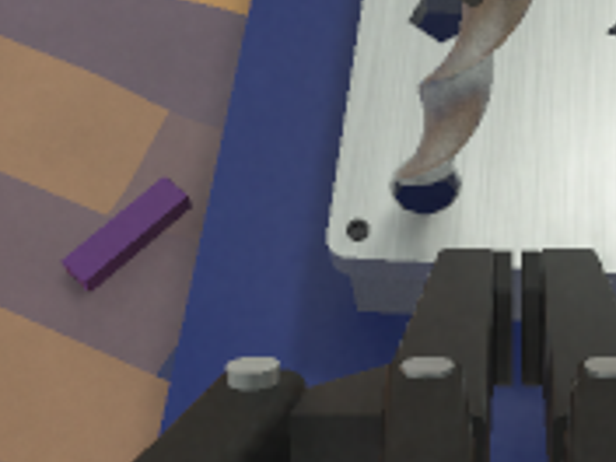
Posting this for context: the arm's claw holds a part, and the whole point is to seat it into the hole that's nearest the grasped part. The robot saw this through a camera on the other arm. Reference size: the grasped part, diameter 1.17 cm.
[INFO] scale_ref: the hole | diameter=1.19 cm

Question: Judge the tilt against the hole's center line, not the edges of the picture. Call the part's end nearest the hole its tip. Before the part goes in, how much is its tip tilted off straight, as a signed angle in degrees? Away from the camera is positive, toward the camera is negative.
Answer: +2°
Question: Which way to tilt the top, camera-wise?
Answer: Away from the camera.
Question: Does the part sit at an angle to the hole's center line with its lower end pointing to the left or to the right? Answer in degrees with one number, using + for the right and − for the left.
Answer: -14
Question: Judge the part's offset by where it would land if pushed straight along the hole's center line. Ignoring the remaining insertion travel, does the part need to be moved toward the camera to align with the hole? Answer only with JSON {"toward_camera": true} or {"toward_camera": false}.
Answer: {"toward_camera": false}
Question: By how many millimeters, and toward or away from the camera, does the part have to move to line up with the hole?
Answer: 2 mm away from the camera.
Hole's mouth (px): (425, 184)
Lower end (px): (424, 171)
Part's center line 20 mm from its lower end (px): (448, 107)
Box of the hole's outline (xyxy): [393, 157, 457, 211]
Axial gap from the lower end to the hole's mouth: 8 mm
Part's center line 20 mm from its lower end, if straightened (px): (419, 103)
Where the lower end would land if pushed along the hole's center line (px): (426, 195)
